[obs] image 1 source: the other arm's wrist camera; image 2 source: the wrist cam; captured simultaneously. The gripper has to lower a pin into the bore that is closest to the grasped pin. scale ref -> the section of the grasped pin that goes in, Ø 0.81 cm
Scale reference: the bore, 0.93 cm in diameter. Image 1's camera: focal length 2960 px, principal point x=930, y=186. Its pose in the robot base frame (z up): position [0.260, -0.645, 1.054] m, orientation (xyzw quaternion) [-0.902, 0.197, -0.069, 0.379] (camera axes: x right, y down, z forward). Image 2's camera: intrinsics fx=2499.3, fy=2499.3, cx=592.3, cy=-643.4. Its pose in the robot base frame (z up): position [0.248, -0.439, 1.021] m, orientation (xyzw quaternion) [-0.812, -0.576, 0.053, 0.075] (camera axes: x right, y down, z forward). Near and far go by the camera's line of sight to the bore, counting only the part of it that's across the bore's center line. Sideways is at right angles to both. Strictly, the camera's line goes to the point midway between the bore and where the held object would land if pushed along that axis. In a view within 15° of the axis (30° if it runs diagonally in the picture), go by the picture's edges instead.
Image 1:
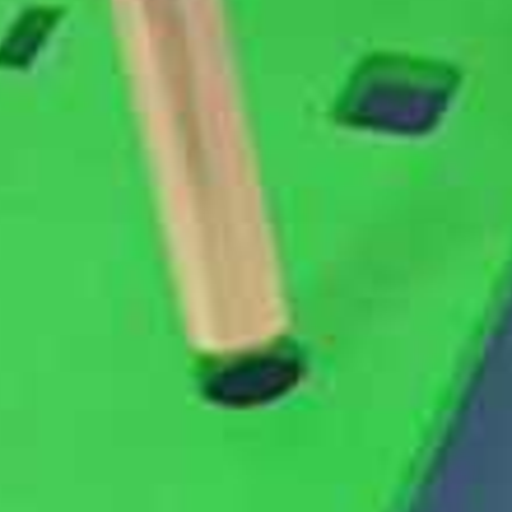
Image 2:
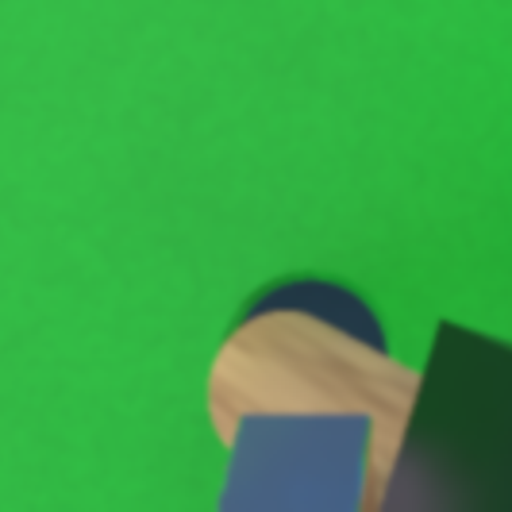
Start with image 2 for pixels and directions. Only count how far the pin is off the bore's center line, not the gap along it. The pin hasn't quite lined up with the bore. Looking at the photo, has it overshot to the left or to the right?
It has overshot to the left.
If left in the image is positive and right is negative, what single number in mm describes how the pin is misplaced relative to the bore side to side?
+1.0 mm
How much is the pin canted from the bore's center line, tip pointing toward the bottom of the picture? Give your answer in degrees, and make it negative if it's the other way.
3
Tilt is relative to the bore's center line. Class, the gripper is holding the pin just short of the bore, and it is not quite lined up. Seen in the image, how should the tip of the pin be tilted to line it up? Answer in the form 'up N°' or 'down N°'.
up 3°
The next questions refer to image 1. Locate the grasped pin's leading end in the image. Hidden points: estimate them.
x=238, y=327
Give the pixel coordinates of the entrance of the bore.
x=250, y=363
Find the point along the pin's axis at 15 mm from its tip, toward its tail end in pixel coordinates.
x=202, y=165
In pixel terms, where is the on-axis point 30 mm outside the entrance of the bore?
x=178, y=107
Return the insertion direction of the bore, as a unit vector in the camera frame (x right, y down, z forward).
[0.02, 0.71, 0.70]
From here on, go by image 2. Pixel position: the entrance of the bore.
x=308, y=364
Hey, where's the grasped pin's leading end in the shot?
x=280, y=388
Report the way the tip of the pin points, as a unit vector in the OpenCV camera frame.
[-0.35, 0.22, 0.91]
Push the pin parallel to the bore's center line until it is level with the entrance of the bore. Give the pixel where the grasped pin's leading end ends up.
x=292, y=367
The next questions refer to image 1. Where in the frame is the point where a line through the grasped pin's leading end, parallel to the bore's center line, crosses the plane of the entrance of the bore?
x=250, y=371
